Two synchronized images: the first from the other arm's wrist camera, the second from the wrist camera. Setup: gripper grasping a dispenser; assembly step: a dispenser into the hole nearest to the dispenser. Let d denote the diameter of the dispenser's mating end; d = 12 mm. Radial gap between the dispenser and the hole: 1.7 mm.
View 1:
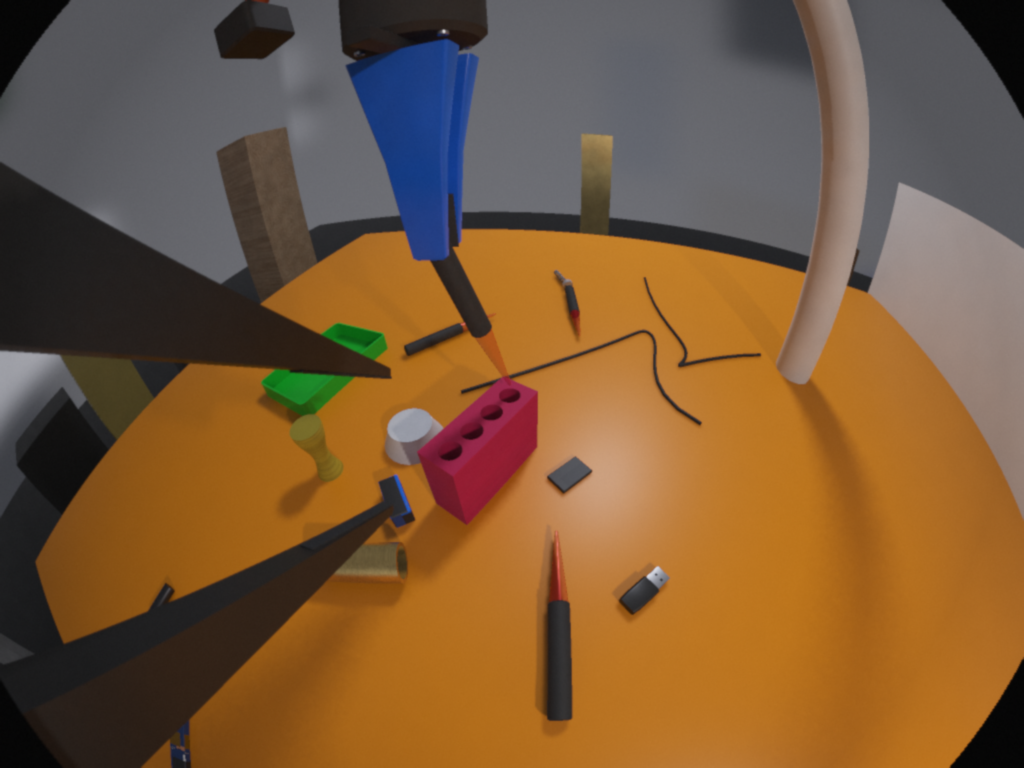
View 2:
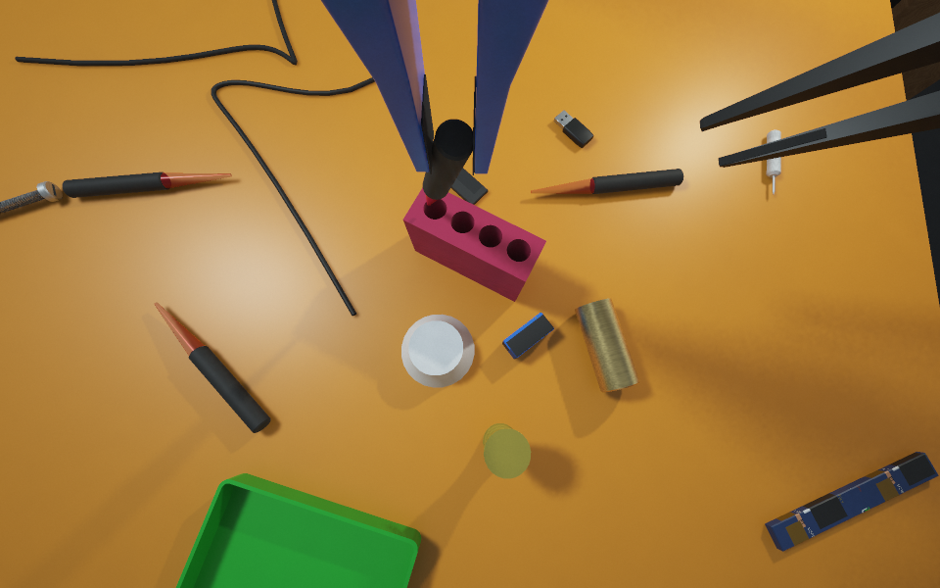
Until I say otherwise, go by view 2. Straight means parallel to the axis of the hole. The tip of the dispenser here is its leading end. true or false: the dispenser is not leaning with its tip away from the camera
false
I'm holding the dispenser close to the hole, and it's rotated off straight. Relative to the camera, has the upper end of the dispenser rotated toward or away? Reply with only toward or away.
toward
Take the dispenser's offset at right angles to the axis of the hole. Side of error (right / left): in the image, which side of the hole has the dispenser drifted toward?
Left
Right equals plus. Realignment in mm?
3.5 mm
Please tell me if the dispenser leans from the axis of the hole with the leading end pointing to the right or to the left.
left
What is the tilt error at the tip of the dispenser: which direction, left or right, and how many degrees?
Left, 6°
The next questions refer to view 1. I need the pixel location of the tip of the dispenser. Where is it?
[510, 384]
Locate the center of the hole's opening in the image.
[509, 395]
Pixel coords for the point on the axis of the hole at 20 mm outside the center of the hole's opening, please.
[508, 373]
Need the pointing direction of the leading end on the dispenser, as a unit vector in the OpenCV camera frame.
[0.34, 0.62, 0.70]
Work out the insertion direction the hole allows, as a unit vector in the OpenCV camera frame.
[0.05, 0.76, 0.65]
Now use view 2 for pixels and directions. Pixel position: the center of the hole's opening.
[435, 208]
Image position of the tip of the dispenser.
[428, 203]
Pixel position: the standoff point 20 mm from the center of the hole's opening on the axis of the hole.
[432, 194]
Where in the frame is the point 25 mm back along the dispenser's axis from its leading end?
[431, 196]
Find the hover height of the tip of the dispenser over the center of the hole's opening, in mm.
7.0 mm
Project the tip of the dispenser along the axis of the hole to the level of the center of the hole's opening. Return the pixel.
[429, 208]
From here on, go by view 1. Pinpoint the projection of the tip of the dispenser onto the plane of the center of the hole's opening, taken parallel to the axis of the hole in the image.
[510, 392]
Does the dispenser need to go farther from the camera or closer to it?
Closer to the camera, by 3.5 mm.
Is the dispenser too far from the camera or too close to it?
Too far from the camera, by 3.5 mm.
